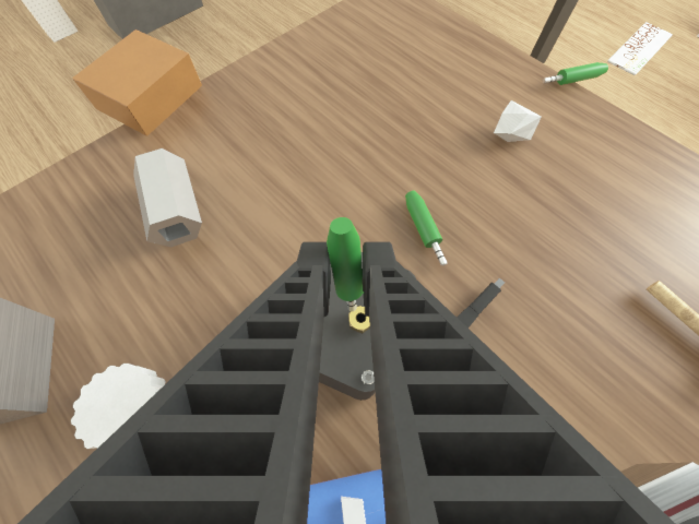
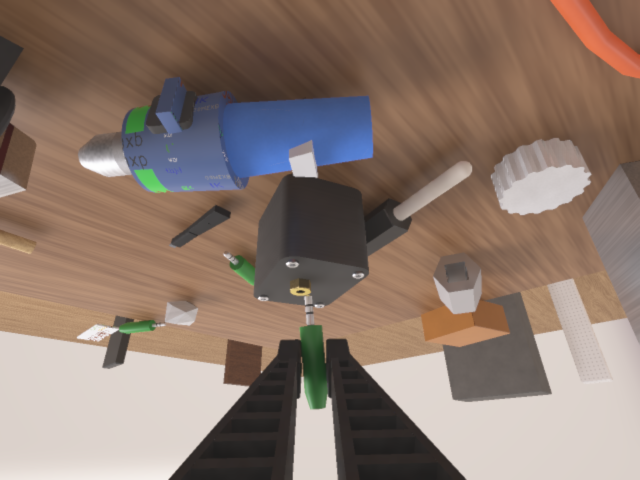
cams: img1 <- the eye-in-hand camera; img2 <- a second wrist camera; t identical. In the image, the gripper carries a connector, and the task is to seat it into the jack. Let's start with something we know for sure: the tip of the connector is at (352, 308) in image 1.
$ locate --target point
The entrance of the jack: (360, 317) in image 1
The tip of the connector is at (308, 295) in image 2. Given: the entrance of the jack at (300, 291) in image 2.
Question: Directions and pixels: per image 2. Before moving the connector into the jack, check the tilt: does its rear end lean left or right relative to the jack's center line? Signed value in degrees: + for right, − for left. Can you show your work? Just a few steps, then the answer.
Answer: Tip at (308, 295)
30 mm back along its center line: (314, 363)
If it were straight, that would be at (308, 362)
The difference has a component of 5.8 px right
At about 2.3 px/mm, that's 5.8 / 2.3 = 2.5 mm
Its rear end leans asin(2.5 / 30) = 5° that way, so its tip points left
Answer: 5

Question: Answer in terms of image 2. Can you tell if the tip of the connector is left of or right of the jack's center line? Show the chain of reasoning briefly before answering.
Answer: Tip at (308, 295), jack at (300, 291)
Gap along the axis ≈ 0.4 mm
Pushed straight in, it lands at (308, 294)
Its miss has a component of 7.5 px right
Scale that way ≈ 2.16 px/mm
Offset = 7.5 / 2.16 = 3.5 mm
Answer: Right

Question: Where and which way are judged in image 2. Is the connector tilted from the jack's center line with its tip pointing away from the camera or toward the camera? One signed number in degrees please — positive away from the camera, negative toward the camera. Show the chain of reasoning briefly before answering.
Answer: If it were straight, the connector would be seen about 69° from end-on
It's seen about 82° from end-on
Its rear end leans 82 - 69 = 13° away from the camera, so its tip points toward the camera
Answer: -13
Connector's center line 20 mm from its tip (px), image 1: (348, 279)
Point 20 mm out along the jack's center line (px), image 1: (362, 301)
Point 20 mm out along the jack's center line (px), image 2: (300, 335)
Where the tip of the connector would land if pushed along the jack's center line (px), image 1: (352, 308)

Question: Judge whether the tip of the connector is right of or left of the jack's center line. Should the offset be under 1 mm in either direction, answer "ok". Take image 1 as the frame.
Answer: Left

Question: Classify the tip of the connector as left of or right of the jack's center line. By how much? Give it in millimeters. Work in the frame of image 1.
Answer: 3.7 mm left
